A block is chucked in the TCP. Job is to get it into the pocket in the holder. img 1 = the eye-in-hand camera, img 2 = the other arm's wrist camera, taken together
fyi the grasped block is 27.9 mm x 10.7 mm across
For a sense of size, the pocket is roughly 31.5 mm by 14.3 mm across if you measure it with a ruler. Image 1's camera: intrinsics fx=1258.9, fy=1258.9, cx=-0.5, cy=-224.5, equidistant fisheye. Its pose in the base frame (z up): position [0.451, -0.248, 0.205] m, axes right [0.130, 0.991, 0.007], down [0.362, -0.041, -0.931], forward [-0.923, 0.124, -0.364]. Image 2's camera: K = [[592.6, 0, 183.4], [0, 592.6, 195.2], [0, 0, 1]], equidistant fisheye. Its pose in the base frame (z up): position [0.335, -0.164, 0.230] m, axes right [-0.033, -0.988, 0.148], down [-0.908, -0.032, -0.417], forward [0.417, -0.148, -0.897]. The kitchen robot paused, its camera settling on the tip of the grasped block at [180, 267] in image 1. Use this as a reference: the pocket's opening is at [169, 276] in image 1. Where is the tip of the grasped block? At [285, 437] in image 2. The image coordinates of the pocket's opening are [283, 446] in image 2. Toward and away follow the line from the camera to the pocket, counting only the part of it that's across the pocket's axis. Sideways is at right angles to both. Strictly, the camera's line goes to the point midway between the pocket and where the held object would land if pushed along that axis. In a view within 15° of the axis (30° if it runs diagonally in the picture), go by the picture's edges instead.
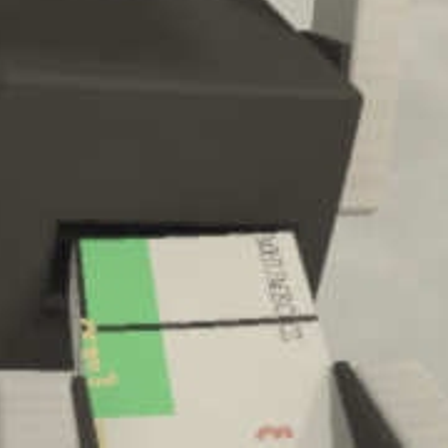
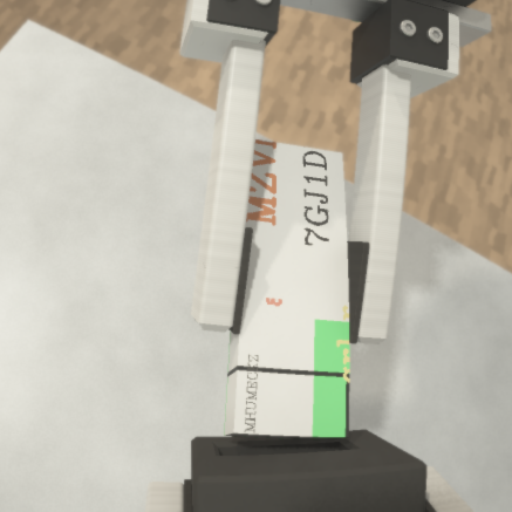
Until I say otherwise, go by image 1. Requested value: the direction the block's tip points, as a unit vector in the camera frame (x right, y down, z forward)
[-0.02, -0.38, 0.92]
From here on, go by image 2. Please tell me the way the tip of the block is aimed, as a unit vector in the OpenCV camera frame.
[-0.08, 0.89, -0.45]
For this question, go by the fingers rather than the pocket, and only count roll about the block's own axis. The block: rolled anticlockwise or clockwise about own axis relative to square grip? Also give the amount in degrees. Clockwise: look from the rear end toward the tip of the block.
0°
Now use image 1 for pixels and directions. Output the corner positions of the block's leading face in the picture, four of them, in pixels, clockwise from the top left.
[73, 240], [292, 232], [280, 290], [69, 299]
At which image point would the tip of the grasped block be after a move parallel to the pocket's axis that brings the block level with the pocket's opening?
[174, 256]
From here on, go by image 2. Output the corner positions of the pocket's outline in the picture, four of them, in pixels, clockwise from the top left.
[217, 442], [339, 437], [354, 448], [220, 454]
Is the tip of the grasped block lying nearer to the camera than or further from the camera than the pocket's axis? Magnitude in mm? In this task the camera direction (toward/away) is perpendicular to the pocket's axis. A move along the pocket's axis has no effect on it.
nearer, 3.1 mm
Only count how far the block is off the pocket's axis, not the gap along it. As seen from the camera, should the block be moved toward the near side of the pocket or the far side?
far
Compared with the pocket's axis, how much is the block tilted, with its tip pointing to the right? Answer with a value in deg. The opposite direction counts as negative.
-2
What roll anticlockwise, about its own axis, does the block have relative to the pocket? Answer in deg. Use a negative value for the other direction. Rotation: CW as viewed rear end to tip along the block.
8
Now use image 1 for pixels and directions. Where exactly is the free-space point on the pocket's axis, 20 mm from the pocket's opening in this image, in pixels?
[211, 361]
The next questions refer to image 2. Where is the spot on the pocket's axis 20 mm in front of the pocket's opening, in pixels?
[284, 366]
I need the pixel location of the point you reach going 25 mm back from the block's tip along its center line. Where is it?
[289, 336]
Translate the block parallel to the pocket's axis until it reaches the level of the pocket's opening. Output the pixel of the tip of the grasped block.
[285, 448]
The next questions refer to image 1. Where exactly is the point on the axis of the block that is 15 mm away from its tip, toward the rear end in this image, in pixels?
[195, 353]
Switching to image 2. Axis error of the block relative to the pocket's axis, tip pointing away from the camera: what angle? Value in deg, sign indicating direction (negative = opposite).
-15
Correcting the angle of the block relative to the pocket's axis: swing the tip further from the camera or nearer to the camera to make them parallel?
further
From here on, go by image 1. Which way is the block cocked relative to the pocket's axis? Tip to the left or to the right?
right
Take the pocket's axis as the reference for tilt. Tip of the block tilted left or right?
Right
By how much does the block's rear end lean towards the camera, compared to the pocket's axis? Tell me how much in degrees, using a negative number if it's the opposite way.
-10
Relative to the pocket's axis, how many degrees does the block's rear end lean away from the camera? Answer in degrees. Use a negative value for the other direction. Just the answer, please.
10
